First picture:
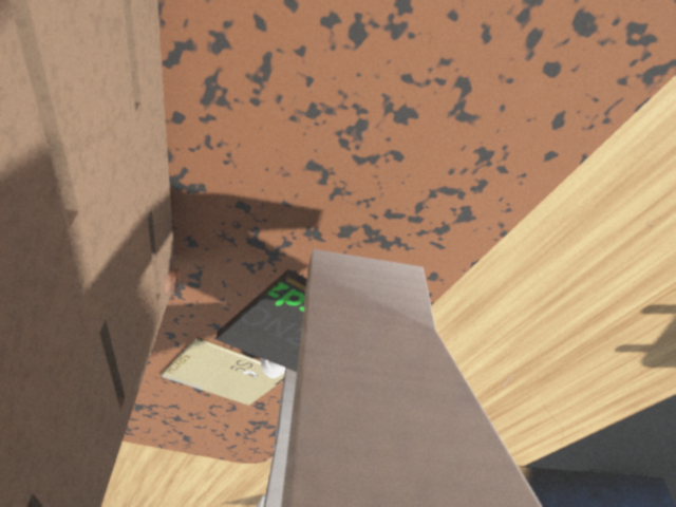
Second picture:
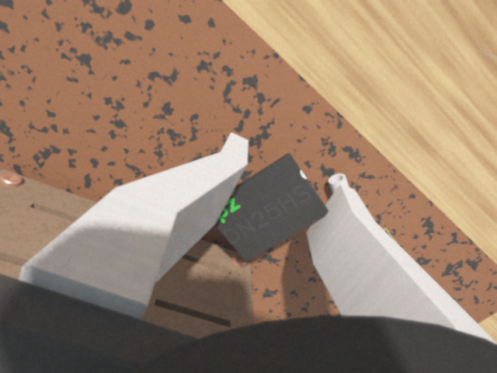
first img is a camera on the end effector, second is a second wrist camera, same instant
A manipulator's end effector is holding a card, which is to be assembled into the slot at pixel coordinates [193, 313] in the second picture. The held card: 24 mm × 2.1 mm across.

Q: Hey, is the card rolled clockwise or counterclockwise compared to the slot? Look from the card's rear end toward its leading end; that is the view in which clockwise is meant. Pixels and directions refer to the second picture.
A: Clockwise
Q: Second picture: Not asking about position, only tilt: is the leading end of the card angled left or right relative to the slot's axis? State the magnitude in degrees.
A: 27.6 degrees left
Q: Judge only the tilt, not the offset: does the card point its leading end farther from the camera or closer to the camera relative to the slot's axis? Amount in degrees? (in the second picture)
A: 11.4 degrees closer
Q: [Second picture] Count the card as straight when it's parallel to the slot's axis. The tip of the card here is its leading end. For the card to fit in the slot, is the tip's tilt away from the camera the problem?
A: No
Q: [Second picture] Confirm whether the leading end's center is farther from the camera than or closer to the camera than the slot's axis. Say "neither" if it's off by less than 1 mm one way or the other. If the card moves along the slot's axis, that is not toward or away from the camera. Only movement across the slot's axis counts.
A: Farther
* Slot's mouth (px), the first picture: [113, 369]
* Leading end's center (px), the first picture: [249, 306]
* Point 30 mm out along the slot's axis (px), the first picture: [301, 390]
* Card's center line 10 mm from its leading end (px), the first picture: [291, 325]
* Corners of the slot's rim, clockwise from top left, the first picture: [105, 318], [125, 397], [120, 410], [99, 333]
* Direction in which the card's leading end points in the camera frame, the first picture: [-0.75, -0.44, -0.50]
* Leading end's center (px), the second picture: [224, 235]
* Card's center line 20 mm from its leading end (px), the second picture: [277, 203]
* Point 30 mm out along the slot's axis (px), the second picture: [236, 241]
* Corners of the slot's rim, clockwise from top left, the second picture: [155, 298], [230, 320], [230, 327], [154, 305]
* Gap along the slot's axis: 19.0 mm
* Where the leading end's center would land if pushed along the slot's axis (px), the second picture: [202, 276]
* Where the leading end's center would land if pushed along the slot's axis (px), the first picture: [145, 292]
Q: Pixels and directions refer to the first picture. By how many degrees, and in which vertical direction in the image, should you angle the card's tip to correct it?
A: 13.8° down
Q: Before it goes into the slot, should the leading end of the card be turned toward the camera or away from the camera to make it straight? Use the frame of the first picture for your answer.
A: away
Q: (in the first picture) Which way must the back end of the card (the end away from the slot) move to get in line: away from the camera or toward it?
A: Toward it
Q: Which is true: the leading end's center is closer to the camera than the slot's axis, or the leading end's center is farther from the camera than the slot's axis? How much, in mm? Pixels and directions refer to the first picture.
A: 10.0 mm farther
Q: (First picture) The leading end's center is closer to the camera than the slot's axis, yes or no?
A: No
